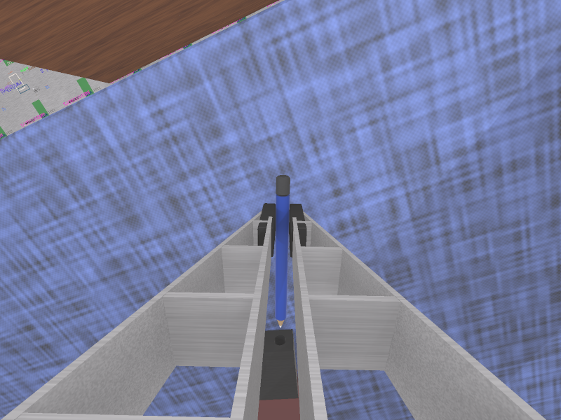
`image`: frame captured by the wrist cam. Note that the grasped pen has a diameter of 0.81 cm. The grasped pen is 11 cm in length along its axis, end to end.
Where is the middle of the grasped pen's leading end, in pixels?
(280, 327)
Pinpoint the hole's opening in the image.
(280, 340)
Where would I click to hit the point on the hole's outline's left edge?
(274, 341)
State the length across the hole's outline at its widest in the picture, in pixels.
12
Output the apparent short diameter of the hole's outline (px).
10
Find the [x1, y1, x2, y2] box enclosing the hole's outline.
[274, 335, 286, 345]
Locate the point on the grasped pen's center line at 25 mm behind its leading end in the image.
(281, 298)
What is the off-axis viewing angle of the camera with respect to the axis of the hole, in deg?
42.7
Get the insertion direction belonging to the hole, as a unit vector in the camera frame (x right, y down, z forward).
[0.09, 0.94, 0.33]
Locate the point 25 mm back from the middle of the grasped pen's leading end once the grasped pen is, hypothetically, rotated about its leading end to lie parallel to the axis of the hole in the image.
(277, 298)
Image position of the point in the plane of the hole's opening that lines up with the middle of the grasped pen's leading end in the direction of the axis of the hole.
(282, 339)
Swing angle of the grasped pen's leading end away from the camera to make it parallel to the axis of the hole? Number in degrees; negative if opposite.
-1.3
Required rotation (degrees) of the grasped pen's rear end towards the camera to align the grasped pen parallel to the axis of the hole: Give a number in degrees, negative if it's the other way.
-1.3
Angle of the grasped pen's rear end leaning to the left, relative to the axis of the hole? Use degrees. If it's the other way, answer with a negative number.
-5.9
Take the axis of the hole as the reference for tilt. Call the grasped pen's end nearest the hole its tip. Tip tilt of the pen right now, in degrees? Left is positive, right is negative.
+5.9°
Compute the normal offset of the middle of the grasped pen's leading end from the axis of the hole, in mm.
1.4
